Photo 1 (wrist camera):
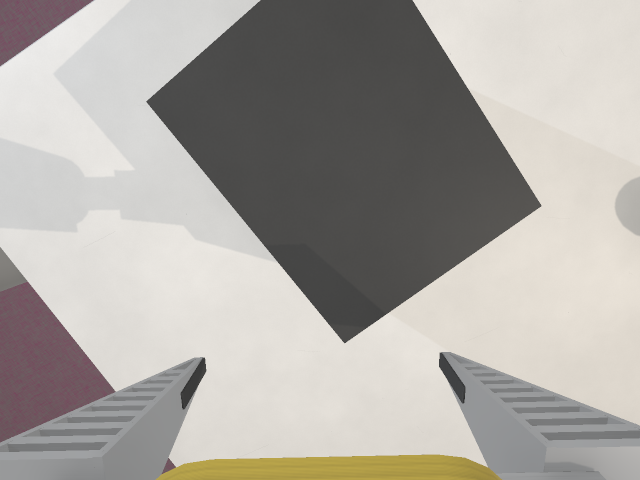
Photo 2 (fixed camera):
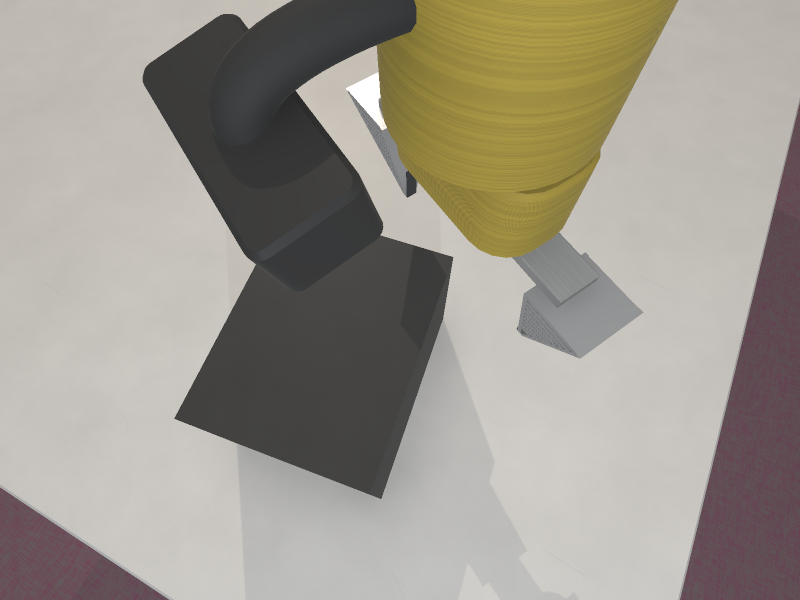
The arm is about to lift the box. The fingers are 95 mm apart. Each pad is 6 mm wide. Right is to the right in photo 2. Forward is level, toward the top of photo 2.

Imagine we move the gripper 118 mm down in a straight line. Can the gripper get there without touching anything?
No.
